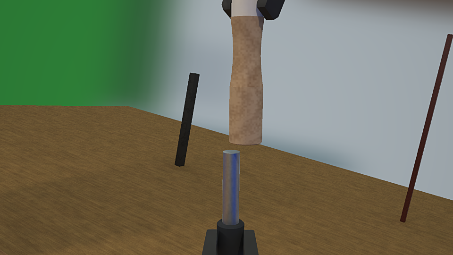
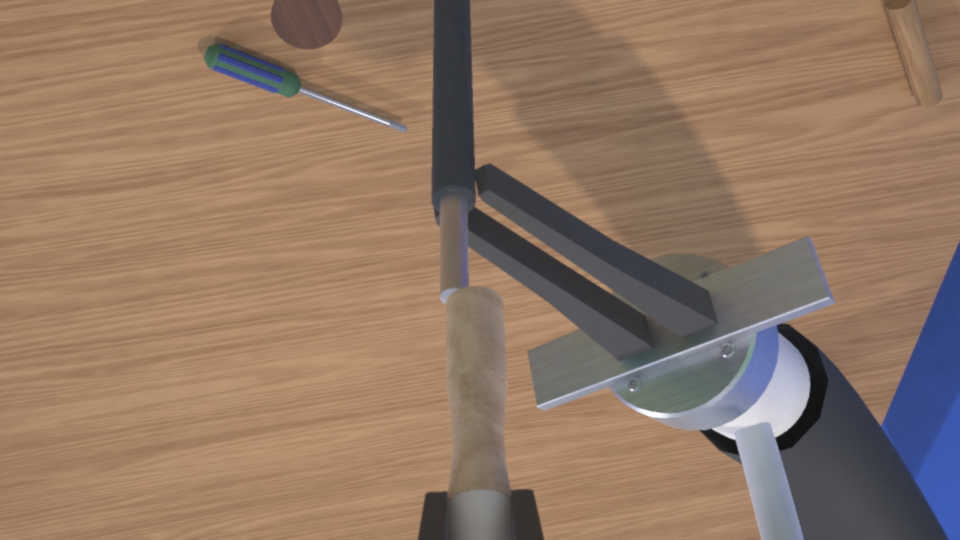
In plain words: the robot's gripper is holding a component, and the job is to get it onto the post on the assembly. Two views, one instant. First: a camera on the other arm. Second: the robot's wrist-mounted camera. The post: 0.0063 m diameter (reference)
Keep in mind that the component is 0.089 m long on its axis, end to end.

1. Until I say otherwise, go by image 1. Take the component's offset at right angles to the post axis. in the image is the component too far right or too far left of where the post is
too far right
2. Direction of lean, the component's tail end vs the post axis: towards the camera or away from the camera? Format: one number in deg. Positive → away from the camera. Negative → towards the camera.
0
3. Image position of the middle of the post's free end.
x=231, y=151
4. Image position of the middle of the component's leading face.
x=245, y=142
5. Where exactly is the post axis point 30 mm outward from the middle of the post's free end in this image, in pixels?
x=232, y=69
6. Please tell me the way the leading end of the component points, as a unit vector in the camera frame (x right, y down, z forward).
[-0.01, 0.99, 0.17]
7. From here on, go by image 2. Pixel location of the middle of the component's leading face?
x=474, y=302
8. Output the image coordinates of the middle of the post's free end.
x=454, y=297
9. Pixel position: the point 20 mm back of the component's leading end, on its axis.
x=476, y=385
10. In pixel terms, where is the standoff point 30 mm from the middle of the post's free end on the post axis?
x=455, y=422
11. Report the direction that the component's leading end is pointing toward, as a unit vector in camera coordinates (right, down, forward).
[-0.02, -0.79, 0.62]
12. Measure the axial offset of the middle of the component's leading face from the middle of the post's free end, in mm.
3.7
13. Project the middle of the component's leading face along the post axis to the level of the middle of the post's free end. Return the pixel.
x=474, y=288
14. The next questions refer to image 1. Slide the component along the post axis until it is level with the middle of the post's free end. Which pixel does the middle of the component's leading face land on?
x=245, y=151
